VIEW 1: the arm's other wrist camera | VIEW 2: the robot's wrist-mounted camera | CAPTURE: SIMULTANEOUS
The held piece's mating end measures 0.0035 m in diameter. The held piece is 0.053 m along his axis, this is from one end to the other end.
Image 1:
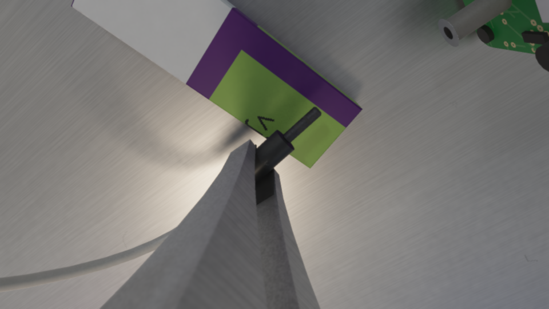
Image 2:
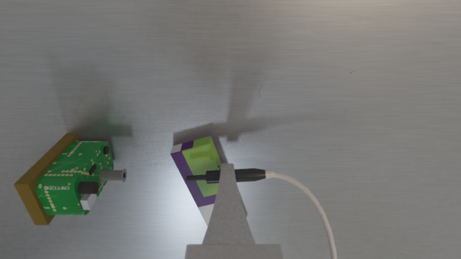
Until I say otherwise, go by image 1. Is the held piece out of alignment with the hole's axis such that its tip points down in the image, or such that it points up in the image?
Up
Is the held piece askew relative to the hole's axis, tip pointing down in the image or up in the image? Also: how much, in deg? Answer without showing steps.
Up, 8°
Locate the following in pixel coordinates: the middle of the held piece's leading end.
(318, 109)
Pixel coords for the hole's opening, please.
(448, 32)
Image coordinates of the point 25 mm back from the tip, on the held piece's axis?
(260, 161)
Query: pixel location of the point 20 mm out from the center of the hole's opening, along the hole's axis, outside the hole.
(383, 75)
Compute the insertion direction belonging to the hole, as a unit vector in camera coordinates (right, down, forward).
[0.81, -0.53, -0.25]
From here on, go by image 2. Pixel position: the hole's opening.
(124, 175)
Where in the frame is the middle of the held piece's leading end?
(186, 178)
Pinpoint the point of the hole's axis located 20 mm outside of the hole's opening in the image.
(154, 175)
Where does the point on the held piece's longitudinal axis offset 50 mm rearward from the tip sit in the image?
(261, 174)
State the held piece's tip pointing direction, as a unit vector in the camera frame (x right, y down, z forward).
[-0.99, 0.07, 0.10]
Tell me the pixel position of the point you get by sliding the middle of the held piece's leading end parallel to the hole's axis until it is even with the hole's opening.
(124, 178)
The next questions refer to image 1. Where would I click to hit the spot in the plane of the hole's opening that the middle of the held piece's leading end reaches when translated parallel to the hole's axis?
(444, 25)
